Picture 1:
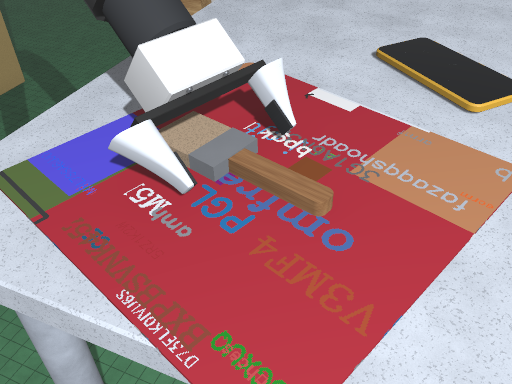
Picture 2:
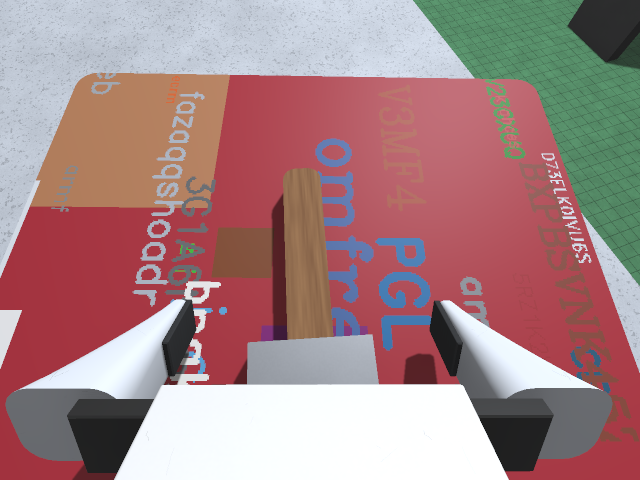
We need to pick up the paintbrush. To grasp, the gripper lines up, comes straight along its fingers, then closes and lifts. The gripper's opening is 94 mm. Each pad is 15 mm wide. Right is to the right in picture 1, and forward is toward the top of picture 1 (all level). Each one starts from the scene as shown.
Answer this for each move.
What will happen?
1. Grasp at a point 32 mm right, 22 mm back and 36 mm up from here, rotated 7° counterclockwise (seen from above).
The fingers miss it, and close on air.
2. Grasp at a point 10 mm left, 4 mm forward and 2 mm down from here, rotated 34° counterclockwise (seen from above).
It's held firmly, and lifts cleanly.
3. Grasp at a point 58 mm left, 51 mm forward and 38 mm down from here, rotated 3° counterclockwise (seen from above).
A finger hits the table on the way in.
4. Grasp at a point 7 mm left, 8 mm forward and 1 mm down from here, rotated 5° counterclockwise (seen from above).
It's held firmly, and lifts cleanly.
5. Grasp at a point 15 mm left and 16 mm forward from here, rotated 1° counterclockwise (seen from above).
It's held firmly, and lifts cleanly.
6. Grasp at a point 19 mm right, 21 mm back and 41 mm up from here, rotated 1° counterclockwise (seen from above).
The fingers miss it, and close on air.
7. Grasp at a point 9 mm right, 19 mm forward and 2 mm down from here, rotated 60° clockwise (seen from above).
A finger hits the paintbrush on the way in.
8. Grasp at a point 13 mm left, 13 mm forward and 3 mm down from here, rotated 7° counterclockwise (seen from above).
It's held firmly, and lifts cleanly.
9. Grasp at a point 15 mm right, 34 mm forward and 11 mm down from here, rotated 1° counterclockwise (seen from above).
A finger hits the paintbrush on the way in.
